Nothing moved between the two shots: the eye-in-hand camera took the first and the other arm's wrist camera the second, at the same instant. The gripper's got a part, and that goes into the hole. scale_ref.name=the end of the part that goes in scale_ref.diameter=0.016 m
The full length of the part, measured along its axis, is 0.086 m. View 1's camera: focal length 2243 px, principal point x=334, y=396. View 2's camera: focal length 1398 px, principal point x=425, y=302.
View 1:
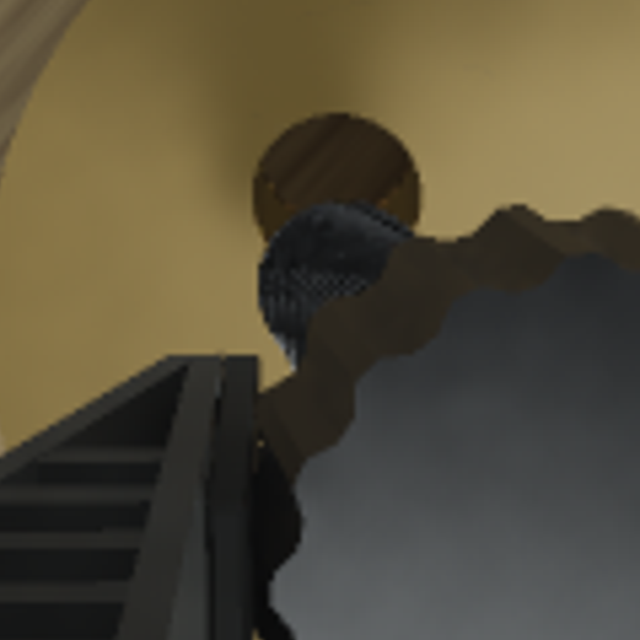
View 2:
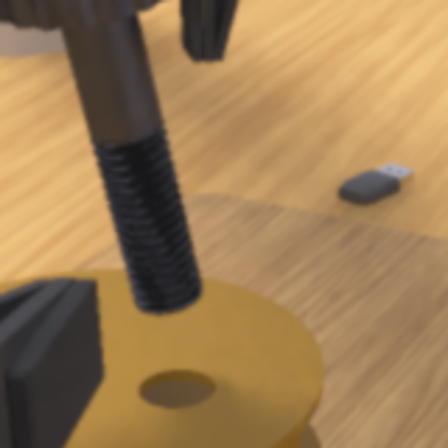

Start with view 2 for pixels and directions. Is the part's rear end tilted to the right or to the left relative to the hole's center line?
Left
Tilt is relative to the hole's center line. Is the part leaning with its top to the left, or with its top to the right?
Top to the left
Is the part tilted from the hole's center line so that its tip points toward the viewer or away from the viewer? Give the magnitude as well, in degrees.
4 degrees away
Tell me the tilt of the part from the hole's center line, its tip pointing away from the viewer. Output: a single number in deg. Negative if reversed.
4
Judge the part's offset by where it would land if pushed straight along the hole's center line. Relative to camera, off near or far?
Far
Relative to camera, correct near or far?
Near
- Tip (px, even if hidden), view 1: x=338, y=281
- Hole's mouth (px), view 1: x=336, y=198
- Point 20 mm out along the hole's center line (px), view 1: x=338, y=243
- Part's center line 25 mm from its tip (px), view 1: x=393, y=342
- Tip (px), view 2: x=169, y=297
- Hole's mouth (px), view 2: x=176, y=388
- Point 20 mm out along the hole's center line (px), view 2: x=172, y=309
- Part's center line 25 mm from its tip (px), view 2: x=144, y=198
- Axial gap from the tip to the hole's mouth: 21.3 mm
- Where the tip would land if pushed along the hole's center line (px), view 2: x=174, y=381
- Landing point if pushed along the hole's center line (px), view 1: x=336, y=230
